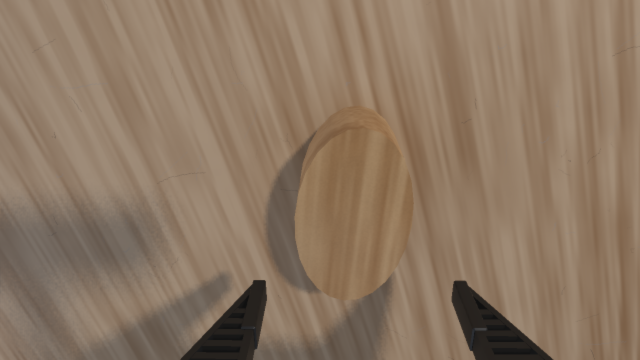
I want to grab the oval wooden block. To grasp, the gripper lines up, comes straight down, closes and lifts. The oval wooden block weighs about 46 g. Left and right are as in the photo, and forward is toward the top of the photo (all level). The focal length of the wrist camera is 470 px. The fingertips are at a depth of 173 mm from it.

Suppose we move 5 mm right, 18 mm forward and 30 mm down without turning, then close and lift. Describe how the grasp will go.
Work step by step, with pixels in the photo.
Open fingertips: (286, 208) and (452, 208)
Their height above the table: 14 mm
Way in: clear.
The fingers overlap it by 16 mm from their tips.
Width at the pads: 44 mm
Once gripped, the pads press on it head-on.
Weight: about 46 g
Center of mass: (351, 203), 3 mm horizontally from the middle of where it's gripped
The pads can hold that.
Answer: It's held firmly, and lifts cleanly.
